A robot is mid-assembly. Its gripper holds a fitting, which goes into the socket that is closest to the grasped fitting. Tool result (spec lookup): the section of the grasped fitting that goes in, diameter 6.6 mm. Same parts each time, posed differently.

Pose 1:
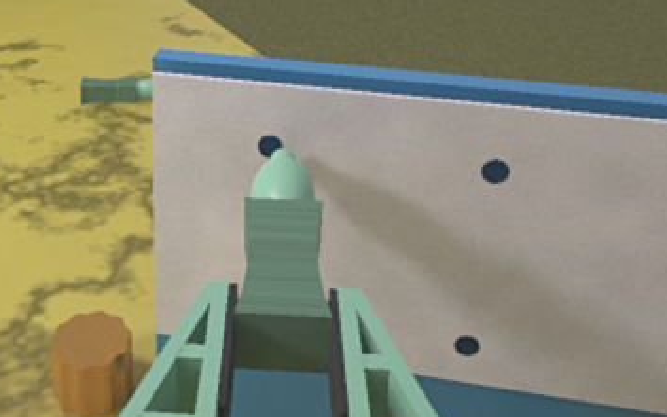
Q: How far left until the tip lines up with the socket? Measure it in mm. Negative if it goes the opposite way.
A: 4.2
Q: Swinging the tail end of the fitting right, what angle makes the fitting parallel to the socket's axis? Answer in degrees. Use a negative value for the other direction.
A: -7
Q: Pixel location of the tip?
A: x=283, y=158

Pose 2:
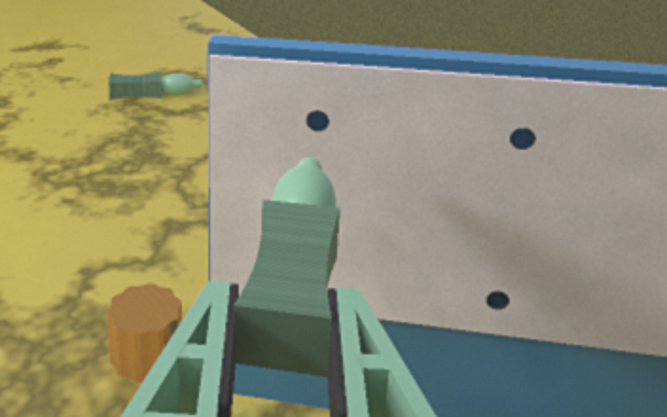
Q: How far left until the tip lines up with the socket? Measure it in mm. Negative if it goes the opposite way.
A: 0.0
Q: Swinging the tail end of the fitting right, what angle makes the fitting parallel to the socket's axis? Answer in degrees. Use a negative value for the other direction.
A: 0
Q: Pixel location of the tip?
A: x=310, y=167

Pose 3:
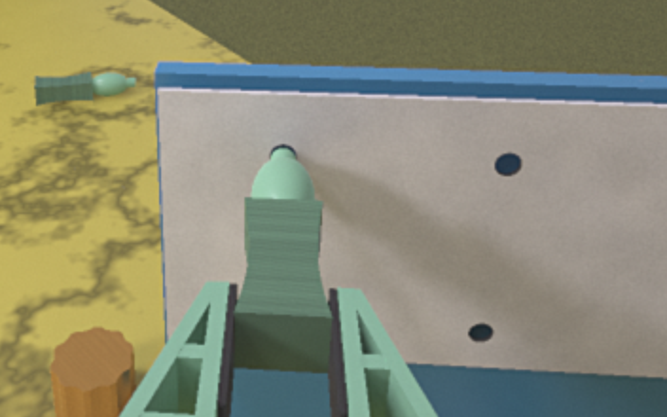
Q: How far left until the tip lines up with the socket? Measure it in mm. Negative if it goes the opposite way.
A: 0.0
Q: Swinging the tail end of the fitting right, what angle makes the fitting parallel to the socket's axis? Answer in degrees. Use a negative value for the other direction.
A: 0
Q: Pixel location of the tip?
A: x=283, y=158

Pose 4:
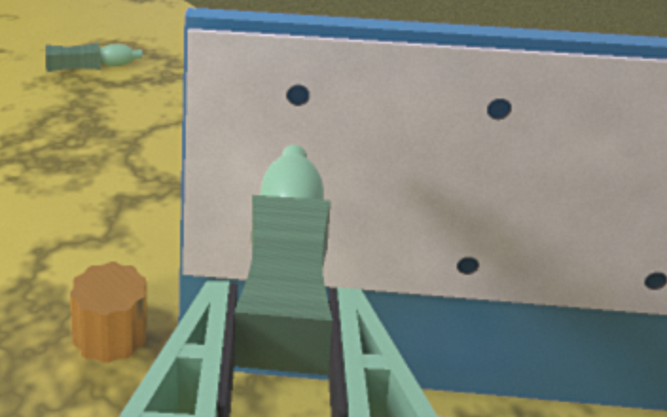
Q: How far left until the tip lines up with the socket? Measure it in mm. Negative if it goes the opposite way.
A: -1.4
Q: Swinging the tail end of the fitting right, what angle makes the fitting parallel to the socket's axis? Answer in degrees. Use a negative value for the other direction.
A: 3
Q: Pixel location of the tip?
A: x=294, y=154

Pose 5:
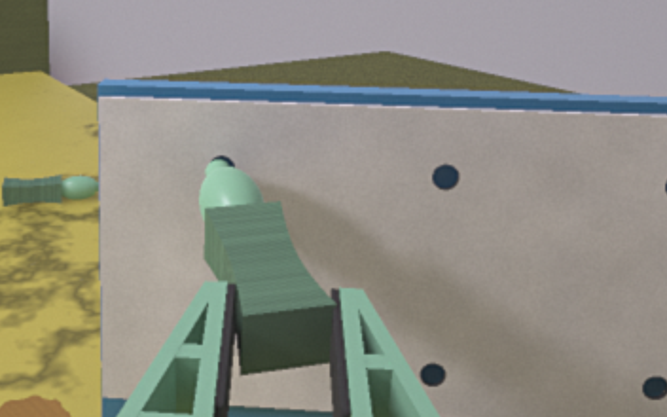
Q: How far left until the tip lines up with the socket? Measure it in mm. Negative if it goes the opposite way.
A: -1.2
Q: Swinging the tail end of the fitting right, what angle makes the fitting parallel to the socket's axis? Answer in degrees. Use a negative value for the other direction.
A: -18
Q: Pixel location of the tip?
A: x=217, y=170

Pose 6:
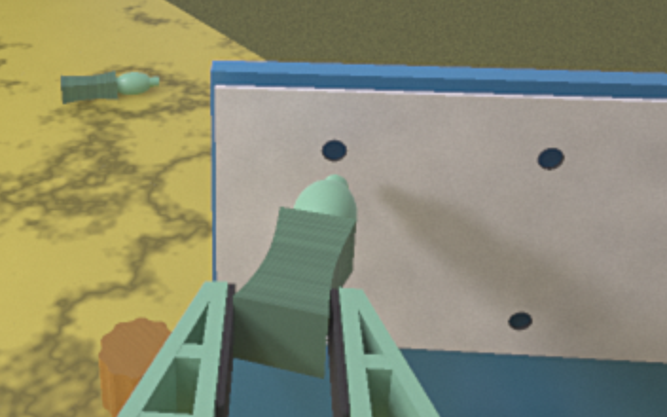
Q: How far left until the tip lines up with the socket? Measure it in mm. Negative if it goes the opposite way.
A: -0.5
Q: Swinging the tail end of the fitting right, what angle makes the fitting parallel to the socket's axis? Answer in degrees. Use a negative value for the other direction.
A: 12
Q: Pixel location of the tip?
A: x=336, y=185

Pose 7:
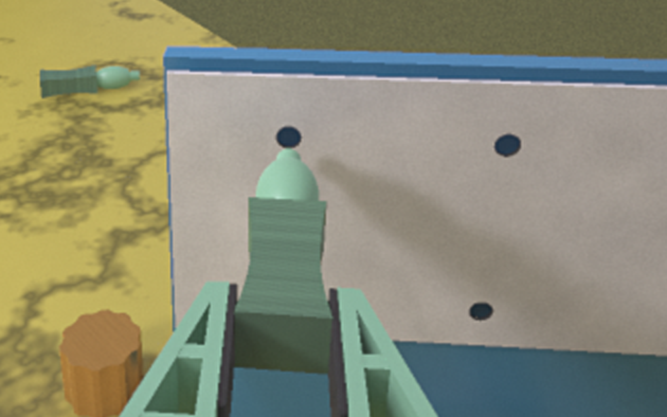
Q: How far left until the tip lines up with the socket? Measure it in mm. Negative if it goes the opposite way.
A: 0.0
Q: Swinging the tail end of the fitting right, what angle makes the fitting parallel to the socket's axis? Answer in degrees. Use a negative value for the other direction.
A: 1
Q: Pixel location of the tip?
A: x=288, y=158

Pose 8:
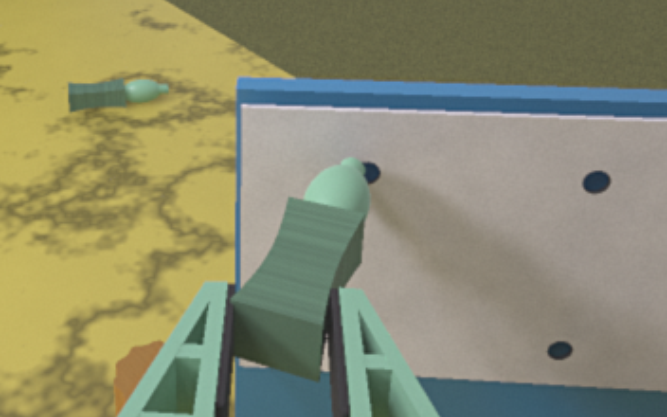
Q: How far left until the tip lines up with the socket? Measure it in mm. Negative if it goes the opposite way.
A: -3.5
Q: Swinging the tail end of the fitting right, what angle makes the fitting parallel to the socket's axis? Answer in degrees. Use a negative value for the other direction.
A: 17
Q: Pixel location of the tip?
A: x=352, y=168
